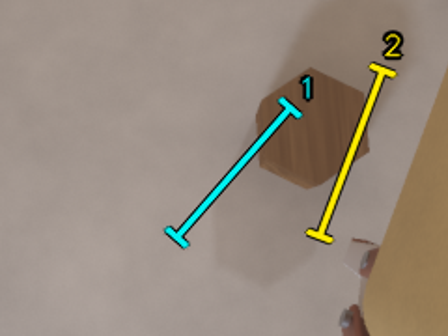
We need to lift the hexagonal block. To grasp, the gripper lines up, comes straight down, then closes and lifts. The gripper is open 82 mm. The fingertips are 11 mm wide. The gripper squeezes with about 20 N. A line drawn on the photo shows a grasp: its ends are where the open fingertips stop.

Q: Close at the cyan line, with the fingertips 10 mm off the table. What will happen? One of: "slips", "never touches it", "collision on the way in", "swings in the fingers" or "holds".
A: collision on the way in
